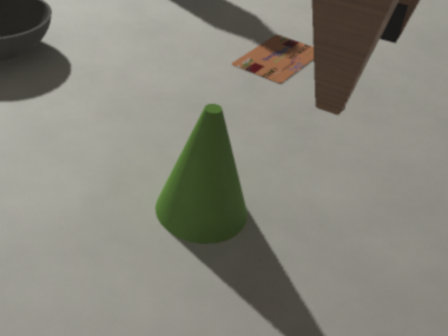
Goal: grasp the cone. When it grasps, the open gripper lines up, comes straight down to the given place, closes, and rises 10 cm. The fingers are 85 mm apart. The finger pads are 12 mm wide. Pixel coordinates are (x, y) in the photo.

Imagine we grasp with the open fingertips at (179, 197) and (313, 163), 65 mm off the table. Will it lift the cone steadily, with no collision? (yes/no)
no
